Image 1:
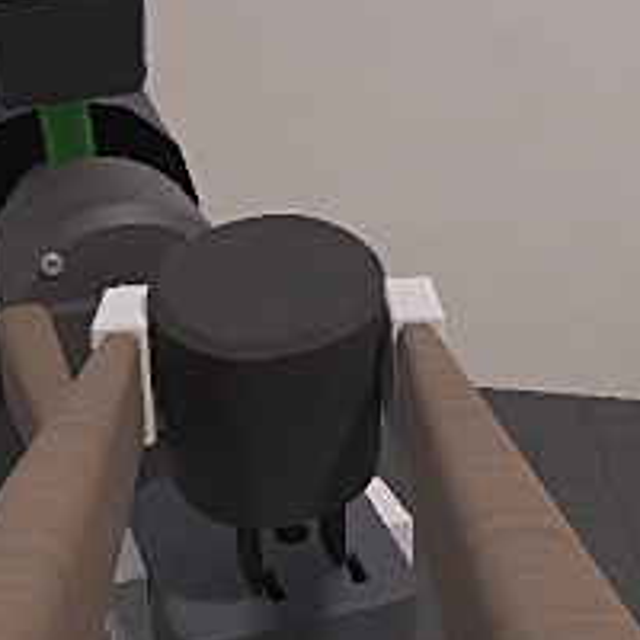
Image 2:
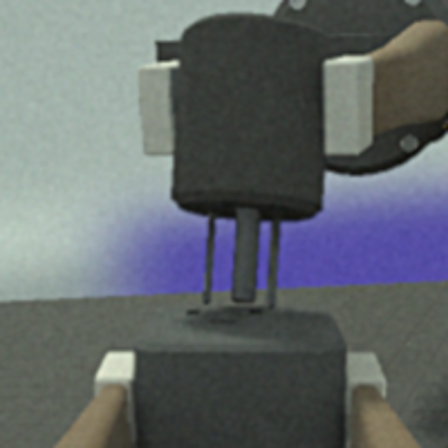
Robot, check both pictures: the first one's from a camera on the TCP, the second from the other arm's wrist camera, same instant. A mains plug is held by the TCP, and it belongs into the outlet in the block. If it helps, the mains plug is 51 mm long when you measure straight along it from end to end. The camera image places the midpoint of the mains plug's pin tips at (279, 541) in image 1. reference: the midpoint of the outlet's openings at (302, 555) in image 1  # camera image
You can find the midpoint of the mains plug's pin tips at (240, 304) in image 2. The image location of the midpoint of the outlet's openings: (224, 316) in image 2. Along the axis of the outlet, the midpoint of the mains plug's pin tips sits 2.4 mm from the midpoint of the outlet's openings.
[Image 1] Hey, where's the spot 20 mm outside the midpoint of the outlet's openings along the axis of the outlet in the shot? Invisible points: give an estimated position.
(299, 442)
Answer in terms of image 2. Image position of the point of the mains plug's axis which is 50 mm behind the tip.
(257, 42)
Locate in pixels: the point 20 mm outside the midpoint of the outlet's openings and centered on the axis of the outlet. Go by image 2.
(223, 211)
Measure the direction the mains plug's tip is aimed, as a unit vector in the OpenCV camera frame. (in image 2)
[-0.07, 1.00, 0.05]
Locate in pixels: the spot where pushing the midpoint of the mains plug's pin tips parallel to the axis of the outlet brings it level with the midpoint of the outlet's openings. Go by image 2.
(240, 317)
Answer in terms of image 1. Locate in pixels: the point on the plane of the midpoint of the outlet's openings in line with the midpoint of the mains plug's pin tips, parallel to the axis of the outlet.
(279, 554)
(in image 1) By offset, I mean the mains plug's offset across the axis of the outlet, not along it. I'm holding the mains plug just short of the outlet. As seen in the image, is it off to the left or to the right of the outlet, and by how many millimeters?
To the left, 3.5 mm
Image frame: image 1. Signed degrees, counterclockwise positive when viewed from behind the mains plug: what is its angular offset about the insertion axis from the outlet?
+5
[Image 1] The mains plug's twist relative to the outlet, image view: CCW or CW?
CCW
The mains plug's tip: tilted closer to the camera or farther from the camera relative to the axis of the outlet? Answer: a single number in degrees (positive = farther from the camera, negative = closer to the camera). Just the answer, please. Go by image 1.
13
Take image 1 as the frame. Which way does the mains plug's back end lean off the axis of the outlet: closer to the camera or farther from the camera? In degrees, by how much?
Closer, 13°
